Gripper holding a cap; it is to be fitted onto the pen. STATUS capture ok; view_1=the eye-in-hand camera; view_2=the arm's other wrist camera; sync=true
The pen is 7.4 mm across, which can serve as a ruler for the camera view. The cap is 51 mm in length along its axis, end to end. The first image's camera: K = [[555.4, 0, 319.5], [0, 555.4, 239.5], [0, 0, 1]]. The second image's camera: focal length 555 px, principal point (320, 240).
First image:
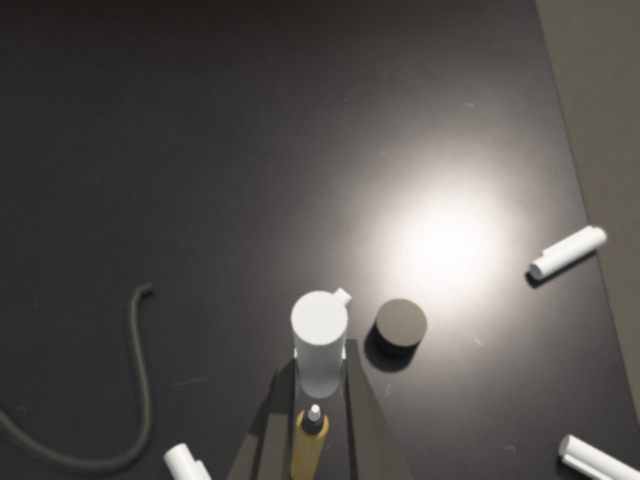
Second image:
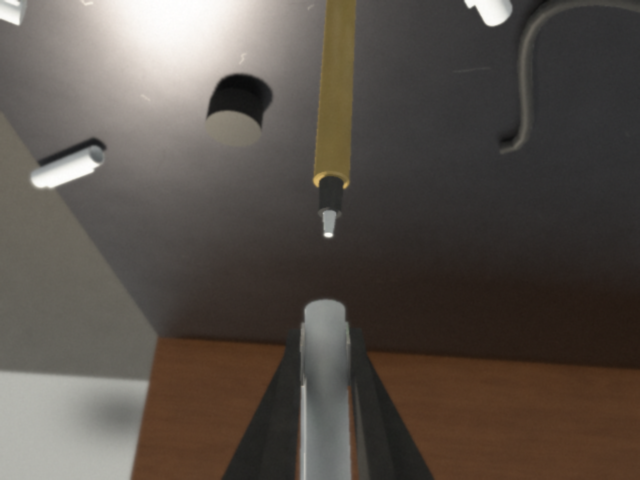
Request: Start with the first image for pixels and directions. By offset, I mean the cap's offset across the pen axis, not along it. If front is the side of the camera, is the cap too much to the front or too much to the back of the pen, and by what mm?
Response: Too much to the back, 2.1 mm.
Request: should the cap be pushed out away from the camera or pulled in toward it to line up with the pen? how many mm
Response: pulled in toward the camera, 2.1 mm
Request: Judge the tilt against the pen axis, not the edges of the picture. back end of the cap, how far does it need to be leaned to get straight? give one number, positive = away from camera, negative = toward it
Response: +7°
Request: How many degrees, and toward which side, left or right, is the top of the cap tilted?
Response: 2 degrees, left
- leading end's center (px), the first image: (319, 378)
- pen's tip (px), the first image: (315, 408)
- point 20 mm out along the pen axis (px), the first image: (319, 387)
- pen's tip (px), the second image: (328, 234)
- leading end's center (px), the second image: (325, 308)
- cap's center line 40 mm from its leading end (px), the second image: (327, 468)
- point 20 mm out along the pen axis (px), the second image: (324, 302)
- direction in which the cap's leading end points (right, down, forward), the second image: [-0.01, -0.84, 0.55]
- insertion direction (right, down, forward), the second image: [0.05, -0.89, 0.46]
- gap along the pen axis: 20.8 mm
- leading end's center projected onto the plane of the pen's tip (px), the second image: (328, 238)
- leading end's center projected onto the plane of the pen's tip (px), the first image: (315, 401)
